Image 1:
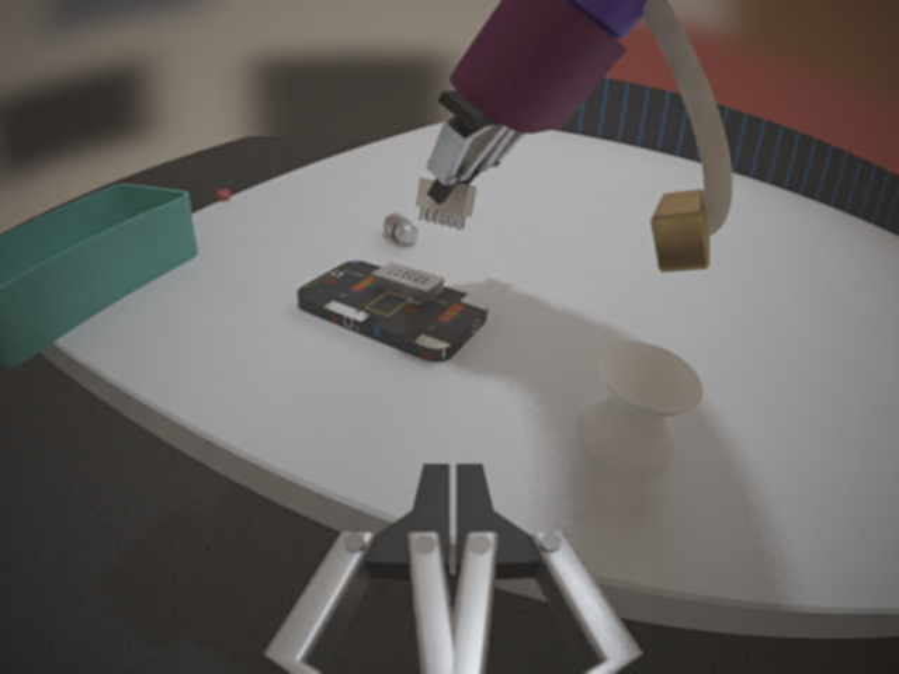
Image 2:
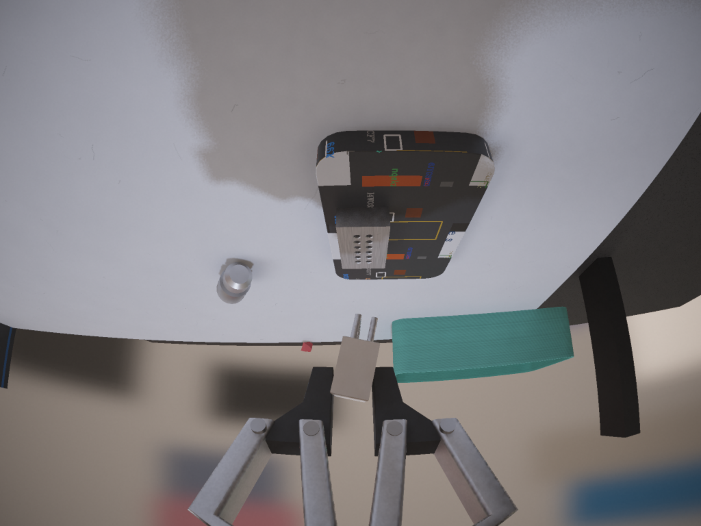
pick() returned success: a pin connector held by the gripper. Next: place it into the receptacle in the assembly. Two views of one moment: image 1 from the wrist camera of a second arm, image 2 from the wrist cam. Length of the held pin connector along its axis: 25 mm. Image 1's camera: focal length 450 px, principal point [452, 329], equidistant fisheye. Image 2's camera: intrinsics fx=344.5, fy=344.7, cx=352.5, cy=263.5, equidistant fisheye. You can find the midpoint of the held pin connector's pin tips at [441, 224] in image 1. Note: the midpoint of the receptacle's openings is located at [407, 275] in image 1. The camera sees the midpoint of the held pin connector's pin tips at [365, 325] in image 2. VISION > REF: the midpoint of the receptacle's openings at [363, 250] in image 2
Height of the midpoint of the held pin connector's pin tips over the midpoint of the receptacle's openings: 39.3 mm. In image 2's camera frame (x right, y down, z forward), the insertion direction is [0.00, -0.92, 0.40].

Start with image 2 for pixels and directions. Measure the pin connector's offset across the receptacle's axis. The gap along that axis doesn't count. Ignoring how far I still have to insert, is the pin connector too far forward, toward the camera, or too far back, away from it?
It's too far forward.

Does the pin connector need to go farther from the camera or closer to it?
Farther from the camera, by 22 mm.

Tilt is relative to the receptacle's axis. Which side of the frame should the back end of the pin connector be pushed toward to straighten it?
Right

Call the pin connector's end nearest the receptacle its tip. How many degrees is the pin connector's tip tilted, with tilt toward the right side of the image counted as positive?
12.2°

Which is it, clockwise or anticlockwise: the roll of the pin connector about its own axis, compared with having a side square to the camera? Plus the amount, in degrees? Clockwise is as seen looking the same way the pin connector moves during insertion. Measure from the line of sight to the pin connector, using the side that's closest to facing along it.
Anticlockwise, 0.8°

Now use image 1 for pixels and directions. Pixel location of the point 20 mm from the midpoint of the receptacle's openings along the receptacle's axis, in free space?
[408, 246]

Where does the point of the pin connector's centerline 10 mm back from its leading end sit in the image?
[443, 207]

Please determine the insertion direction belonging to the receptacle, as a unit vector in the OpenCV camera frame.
[-0.07, 0.83, 0.55]

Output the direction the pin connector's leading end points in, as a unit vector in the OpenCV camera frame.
[-0.17, 0.91, 0.38]

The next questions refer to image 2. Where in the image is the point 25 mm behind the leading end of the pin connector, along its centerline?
[349, 397]

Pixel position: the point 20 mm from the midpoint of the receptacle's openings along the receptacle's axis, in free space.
[364, 293]

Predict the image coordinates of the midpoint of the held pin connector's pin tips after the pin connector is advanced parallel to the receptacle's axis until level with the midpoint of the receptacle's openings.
[363, 225]

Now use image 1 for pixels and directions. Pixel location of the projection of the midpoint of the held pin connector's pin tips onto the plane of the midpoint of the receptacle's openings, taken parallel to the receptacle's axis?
[437, 284]
